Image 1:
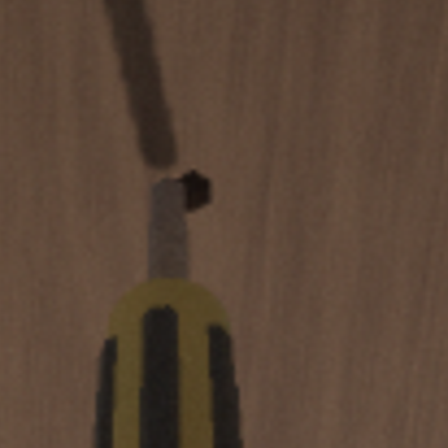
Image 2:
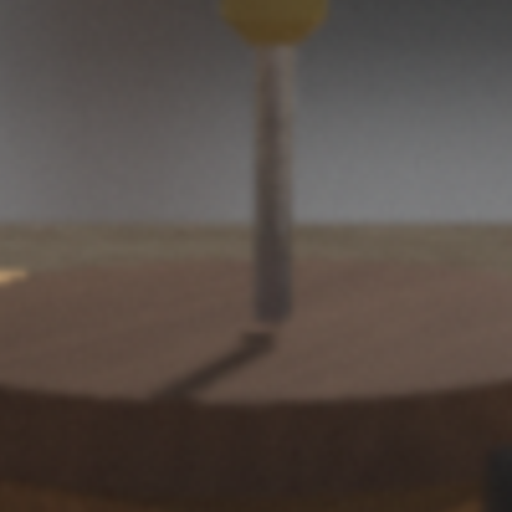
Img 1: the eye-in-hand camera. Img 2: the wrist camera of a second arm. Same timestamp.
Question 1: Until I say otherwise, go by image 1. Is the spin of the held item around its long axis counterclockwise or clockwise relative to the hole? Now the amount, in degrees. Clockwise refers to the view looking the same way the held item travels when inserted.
Hard to tell from this view: somewhere between 1 degree clockwise and 27 degrees counterclockwise. A closer look or another angle would help.
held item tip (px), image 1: (167,193)
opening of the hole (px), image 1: (192,190)
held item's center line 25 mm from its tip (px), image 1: (168,292)
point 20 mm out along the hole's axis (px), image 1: (195,265)
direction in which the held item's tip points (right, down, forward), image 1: [-0.01, -0.58, 0.81]
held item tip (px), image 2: (272,321)
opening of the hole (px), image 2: (255,336)
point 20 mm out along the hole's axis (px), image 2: (254,161)
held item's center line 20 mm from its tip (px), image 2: (273,144)
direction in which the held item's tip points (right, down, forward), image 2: [0.03, 0.96, 0.26]
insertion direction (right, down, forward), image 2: [0.03, 0.96, 0.27]
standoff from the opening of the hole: 2.1 mm
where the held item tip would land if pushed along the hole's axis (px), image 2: (272,339)
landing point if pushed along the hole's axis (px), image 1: (167,186)
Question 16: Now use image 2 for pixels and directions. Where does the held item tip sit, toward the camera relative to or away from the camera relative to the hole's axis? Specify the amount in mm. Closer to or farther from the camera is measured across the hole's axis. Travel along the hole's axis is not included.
1.9 mm toward
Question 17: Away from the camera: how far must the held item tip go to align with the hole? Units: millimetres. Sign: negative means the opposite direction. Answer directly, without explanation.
+1.9
